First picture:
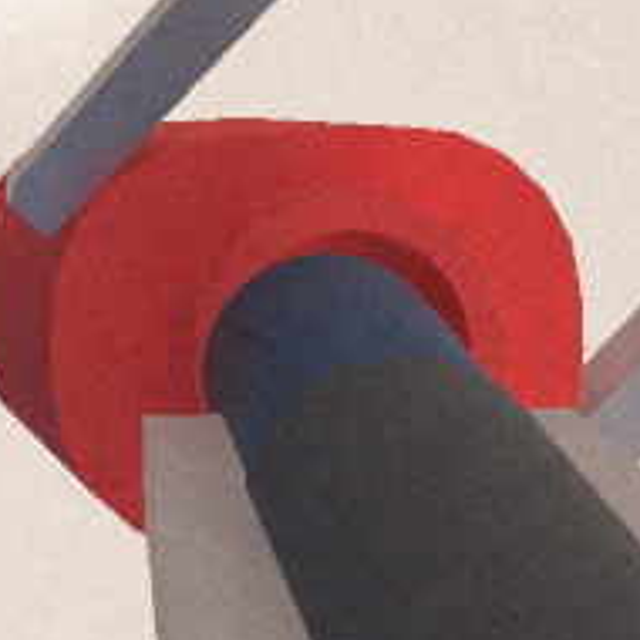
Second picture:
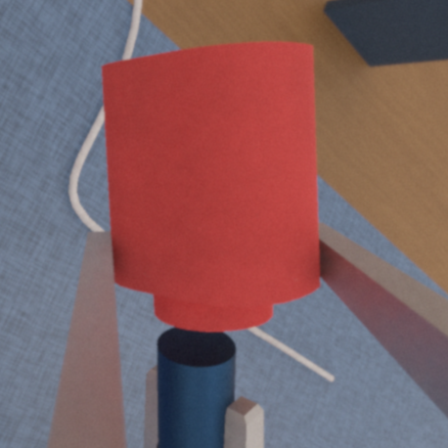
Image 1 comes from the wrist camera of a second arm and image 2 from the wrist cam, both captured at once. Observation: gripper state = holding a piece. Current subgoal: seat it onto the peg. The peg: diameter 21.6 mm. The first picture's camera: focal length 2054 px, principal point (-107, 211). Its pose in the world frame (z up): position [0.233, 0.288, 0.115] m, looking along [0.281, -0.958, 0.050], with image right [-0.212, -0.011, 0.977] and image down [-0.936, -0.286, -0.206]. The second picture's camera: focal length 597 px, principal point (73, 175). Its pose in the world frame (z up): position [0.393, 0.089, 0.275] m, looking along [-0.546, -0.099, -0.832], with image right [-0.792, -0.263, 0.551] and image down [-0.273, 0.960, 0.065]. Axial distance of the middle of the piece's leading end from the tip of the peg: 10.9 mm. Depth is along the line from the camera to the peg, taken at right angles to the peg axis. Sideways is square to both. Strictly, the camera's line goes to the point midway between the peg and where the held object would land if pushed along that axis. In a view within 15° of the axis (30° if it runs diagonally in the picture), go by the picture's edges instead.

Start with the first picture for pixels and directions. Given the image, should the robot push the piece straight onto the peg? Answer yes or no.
No. Tilt the piece's back end 12° to the right and 2° nearer to the camera, pivoting on its leading end. Move the piece 2.9 mm to the left and 3.3 mm nearer to the camera. Then push it straight on.
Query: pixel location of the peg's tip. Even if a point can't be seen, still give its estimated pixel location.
(324, 371)
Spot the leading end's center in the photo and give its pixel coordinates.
(351, 353)
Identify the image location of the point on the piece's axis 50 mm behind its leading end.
(214, 298)
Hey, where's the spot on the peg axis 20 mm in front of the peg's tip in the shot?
(293, 315)
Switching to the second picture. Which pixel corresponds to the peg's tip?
(195, 344)
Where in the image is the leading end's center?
(212, 312)
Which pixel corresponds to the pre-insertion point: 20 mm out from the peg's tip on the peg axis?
(196, 278)
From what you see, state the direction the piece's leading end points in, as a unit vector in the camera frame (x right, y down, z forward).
[0.06, 1.00, 0.07]
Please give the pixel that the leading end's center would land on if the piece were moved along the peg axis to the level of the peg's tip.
(211, 348)
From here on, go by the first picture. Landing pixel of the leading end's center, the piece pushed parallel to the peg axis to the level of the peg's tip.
(371, 386)
